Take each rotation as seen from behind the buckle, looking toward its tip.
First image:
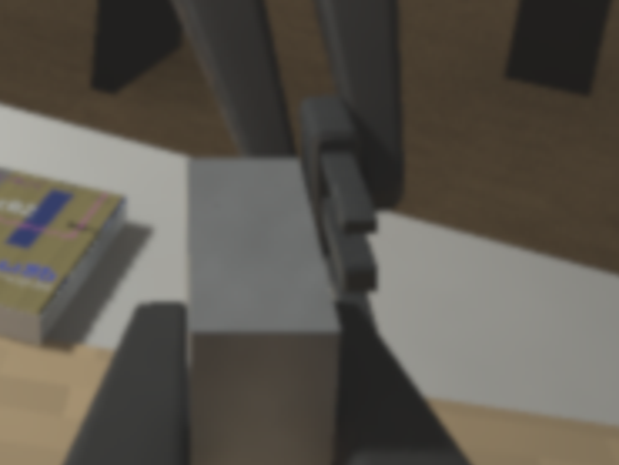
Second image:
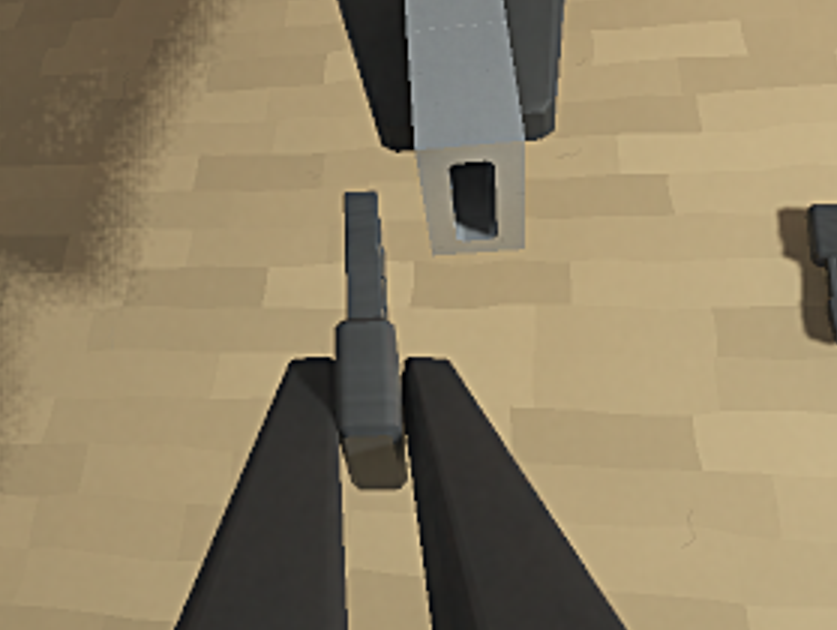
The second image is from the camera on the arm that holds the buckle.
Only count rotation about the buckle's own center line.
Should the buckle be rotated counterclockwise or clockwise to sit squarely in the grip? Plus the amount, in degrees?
clockwise, 7 degrees
